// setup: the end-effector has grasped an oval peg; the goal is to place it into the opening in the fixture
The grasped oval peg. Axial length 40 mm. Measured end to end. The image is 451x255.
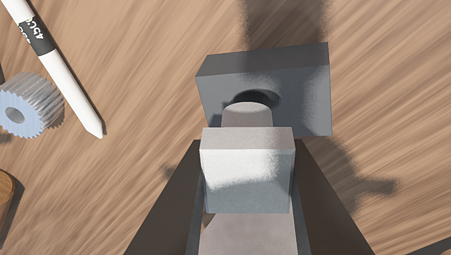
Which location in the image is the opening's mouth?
(255, 101)
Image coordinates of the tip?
(246, 113)
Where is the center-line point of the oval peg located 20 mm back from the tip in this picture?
(247, 144)
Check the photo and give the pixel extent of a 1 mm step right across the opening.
2.4
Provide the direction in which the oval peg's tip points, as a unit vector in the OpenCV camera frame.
[0.04, -0.59, 0.81]
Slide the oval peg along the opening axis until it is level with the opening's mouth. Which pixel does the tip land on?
(250, 98)
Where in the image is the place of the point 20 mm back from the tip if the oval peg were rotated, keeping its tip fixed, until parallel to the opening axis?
(238, 144)
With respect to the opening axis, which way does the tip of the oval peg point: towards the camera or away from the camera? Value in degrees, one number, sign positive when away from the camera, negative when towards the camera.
2
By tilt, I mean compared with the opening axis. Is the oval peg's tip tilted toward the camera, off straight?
No.
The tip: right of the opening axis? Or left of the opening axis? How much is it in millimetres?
2.4 mm left
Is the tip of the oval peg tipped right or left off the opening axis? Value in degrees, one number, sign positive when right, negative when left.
-9
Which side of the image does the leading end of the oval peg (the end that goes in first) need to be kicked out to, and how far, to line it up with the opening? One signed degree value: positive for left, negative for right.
-9°
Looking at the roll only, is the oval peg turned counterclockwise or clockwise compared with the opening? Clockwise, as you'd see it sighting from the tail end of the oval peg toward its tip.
clockwise
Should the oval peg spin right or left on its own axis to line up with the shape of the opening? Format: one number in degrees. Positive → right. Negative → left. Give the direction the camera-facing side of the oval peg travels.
-9
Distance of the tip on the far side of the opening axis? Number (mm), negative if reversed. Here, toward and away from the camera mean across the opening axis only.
-0.5
